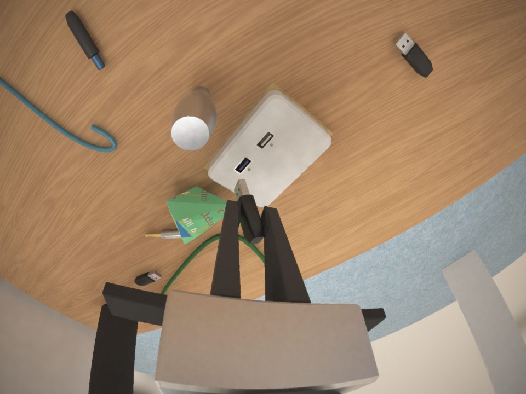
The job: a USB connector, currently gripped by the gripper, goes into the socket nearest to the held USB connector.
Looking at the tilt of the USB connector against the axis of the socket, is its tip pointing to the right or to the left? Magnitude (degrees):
15.8° left
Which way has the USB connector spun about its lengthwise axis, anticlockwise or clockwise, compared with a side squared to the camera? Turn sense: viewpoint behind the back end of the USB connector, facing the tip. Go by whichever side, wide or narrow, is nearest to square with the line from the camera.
Clockwise
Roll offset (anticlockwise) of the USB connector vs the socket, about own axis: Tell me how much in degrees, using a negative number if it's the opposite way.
23.8
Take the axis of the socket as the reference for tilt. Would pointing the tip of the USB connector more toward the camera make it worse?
Yes
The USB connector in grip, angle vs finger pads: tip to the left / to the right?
Left
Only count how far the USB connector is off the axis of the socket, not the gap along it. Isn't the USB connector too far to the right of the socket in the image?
No
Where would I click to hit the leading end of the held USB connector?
(239, 184)
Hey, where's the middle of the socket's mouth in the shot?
(243, 165)
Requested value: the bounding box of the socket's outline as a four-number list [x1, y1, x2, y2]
[234, 157, 251, 173]
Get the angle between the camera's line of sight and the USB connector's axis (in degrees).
59.2
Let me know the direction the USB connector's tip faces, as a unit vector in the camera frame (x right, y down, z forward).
[-0.29, -0.85, 0.45]
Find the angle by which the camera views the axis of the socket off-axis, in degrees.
31.4
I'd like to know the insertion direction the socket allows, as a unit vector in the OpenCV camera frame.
[-0.05, -0.62, 0.78]
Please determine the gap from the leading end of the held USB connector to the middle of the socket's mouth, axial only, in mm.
21.4
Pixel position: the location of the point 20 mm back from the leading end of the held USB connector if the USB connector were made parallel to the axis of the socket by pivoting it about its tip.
(238, 204)
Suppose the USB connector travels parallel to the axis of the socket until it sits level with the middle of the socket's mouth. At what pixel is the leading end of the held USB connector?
(239, 166)
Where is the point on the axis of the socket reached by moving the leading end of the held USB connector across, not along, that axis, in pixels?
(242, 183)
